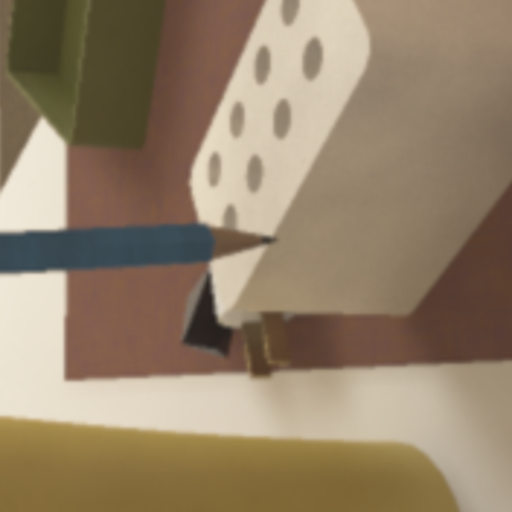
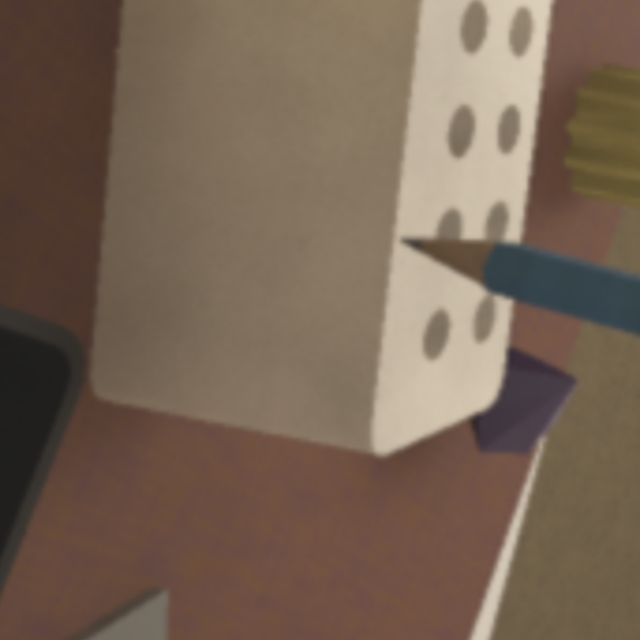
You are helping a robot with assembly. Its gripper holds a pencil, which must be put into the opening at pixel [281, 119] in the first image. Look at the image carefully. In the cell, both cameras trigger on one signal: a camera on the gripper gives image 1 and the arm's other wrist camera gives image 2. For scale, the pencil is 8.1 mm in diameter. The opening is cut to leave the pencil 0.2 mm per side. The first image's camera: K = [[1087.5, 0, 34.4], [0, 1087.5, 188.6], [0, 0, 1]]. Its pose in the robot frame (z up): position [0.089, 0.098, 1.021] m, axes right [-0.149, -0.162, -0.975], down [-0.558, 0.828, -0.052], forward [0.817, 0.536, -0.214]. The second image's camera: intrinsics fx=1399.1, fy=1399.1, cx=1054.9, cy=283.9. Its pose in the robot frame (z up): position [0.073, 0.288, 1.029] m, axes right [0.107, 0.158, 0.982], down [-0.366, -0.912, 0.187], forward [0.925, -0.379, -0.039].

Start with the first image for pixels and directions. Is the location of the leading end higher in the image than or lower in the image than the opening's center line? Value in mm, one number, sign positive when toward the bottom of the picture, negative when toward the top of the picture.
23
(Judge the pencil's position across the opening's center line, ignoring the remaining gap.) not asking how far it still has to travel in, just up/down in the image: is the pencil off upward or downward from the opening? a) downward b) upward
a
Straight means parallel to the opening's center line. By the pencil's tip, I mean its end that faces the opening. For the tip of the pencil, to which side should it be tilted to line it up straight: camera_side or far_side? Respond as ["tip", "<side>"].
["tip", "camera_side"]
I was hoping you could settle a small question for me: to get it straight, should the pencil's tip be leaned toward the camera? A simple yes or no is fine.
Yes
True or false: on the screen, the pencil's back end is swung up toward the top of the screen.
False
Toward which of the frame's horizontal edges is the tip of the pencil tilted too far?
Toward the top edge
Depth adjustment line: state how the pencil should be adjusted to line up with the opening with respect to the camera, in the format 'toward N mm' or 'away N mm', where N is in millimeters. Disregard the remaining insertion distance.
away 18 mm
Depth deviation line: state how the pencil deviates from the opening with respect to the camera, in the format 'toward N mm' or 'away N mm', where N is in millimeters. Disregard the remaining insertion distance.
toward 18 mm
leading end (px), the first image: (276, 239)
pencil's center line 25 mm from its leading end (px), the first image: (155, 245)
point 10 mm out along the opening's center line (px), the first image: (235, 116)
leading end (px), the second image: (402, 239)
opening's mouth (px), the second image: (449, 234)
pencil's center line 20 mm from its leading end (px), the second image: (531, 275)
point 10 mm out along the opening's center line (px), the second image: (510, 246)
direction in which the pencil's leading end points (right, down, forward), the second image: [-0.95, -0.25, 0.18]
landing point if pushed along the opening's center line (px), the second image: (347, 229)
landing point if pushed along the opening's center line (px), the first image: (314, 241)
